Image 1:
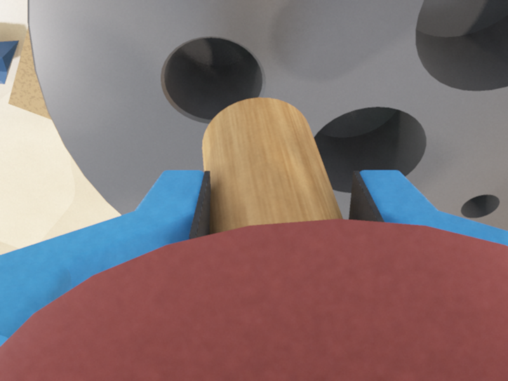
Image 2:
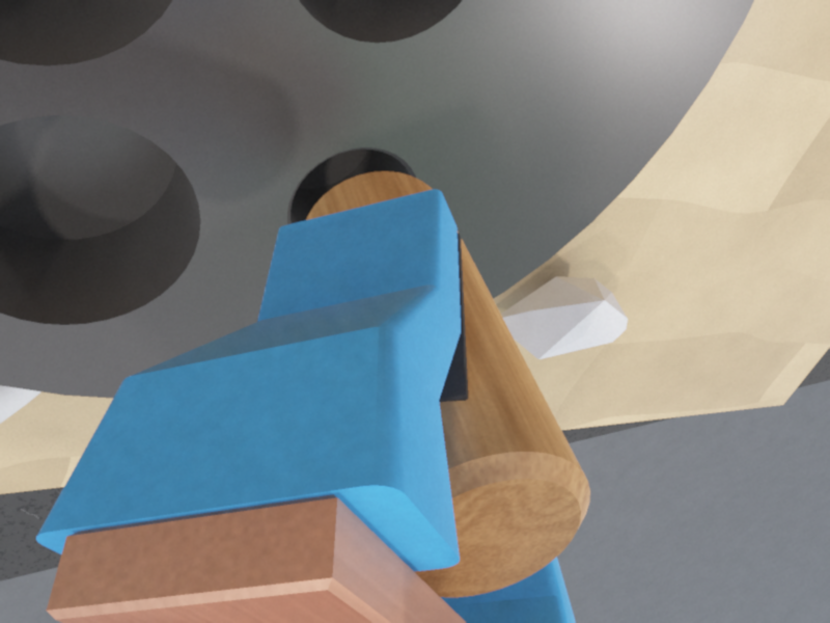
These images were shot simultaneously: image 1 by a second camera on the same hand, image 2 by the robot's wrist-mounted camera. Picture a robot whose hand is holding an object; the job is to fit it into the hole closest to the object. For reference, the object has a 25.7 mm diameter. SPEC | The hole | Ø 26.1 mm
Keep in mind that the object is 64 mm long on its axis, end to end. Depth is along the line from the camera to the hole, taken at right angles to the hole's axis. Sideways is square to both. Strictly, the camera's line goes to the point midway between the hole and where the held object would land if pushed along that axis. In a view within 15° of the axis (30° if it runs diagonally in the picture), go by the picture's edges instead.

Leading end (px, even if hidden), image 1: (256, 139)
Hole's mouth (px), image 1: (213, 83)
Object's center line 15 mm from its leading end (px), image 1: (265, 181)
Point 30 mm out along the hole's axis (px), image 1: (209, 163)
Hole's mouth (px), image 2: (354, 208)
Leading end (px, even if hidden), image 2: (373, 231)
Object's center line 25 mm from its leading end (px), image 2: (408, 323)
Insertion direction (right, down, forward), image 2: [-0.36, -0.65, 0.67]
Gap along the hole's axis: 21 mm
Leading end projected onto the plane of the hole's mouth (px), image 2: (338, 167)
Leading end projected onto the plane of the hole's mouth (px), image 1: (253, 86)

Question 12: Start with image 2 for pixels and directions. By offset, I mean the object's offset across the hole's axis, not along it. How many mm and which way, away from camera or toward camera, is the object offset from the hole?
11 mm toward the camera.

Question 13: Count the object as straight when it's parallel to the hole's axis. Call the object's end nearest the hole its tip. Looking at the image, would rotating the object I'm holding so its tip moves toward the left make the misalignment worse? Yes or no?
No

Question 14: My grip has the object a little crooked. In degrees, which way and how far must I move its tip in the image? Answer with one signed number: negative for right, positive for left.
5.0°

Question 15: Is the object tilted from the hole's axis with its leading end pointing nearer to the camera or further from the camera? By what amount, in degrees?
5.8 degrees further

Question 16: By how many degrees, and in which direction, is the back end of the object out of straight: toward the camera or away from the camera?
5.8°, toward the camera

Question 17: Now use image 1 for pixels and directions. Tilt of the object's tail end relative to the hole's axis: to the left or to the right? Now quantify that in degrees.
5.7 degrees right

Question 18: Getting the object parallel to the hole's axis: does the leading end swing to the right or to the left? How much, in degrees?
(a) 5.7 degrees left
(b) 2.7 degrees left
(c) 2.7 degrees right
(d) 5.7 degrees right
d
